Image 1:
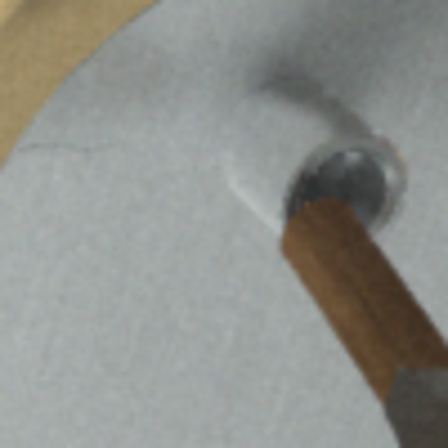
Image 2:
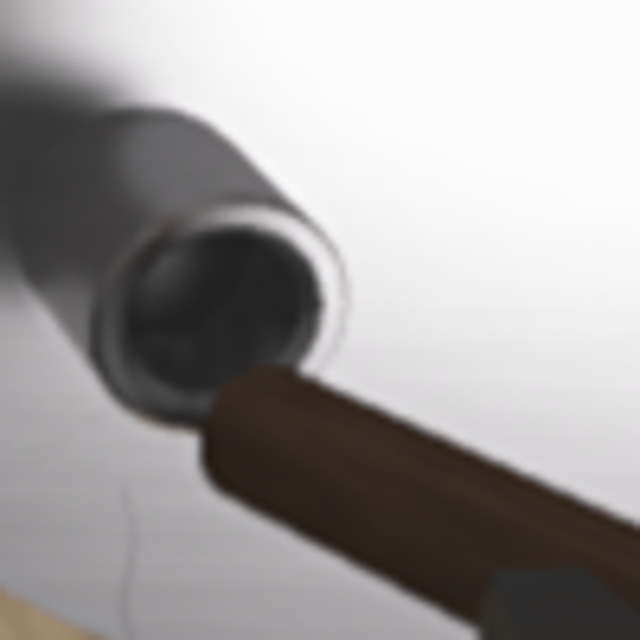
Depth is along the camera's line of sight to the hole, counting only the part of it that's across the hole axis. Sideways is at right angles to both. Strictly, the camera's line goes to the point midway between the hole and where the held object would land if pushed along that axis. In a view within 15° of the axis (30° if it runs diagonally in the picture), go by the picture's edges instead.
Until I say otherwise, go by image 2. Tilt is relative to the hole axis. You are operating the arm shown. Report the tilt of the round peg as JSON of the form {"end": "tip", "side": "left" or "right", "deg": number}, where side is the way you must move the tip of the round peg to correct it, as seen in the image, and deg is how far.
{"end": "tip", "side": "right", "deg": 16}
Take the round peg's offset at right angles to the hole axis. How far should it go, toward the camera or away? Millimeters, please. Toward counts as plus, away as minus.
+4.4 mm
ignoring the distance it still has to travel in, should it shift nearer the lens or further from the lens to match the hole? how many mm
nearer the lens, 4.4 mm
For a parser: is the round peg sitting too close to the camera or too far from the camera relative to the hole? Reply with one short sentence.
It is too far from the camera.
